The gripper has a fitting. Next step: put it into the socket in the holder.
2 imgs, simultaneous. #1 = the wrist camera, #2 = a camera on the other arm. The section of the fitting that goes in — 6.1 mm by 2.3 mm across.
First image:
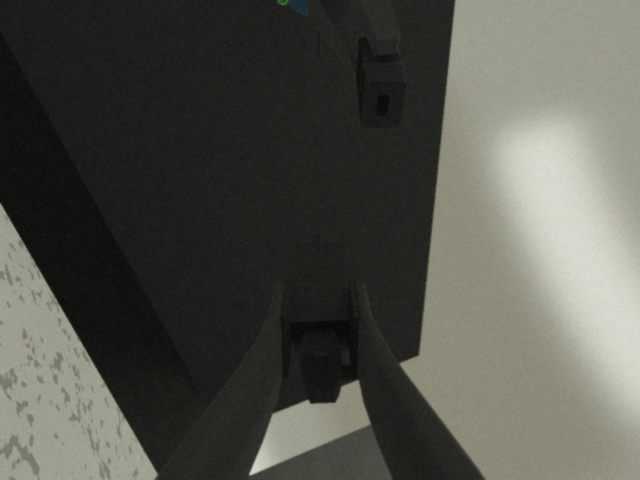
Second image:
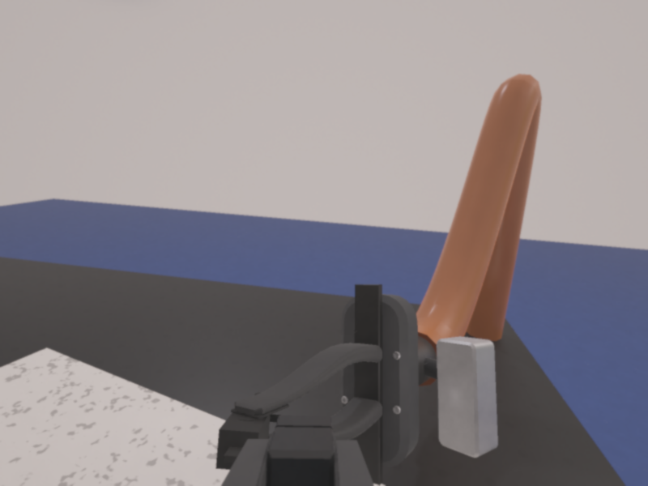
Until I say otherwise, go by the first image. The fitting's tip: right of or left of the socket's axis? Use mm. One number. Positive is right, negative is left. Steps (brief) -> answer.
Tip at [317, 241], socket at [382, 105]
Gap along the axis ≈ 27.8 mm
Pushed straight in, it lands at [317, 173]
Its miss has a component of 69.5 px left
Scale that way ≈ 3.32 px/mm
Offset = 69.5 / 3.32 = 20.9 mm
So: -20.9
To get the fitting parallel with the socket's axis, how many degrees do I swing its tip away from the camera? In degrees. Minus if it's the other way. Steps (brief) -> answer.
Tip at [317, 241]
30 mm back along its center line: [320, 334]
If it were straight, that would be at [318, 337]
The difference has a component of 2.8 px toward the camera
At about 1.86 px/mm, that's 2.8 / 1.86 = 1.5 mm
Its rear end leans asin(1.5 / 30) = 3° that way, so its tip points away from the camera
So: -3
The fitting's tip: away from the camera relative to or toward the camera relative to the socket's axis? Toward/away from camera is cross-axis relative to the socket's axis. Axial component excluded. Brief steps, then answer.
The first image: tip at [317, 241], socket at [382, 105]
The second image: tip at [231, 459], socket at [304, 436]
Let g be the gap along the axis, d the offset away from the first image's camera, and s the offset to the right in the first image
s ≈ -20.9 mm
In the first image it looks 33.7 mm out along the axis: 0.6 g + 0.79 d + 0.1 s = 33.7
In the second image it looks -24.5 mm across the axis (right is positive): -1.0 d + 0.02 s = -24.5
Solving: g = 27.9 mm, d = 24.1 mm
So: Away
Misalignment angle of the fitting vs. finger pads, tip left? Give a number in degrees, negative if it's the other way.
1
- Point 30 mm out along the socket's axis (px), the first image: [393, 182]
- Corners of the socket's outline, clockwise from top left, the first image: [378, 95], [389, 94], [386, 115], [375, 115]
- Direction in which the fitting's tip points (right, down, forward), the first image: [-0.03, -0.76, 0.65]
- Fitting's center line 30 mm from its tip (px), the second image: [251, 426]
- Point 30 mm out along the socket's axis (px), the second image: [307, 403]
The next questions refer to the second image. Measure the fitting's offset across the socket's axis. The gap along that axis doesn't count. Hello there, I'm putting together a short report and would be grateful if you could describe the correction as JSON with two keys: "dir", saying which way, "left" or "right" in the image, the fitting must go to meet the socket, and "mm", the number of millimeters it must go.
{"dir": "right", "mm": 19.2}
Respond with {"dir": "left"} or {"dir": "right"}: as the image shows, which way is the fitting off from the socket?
{"dir": "left"}
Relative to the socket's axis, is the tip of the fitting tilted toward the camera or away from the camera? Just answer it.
Away
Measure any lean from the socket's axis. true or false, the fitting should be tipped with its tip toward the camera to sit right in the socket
true
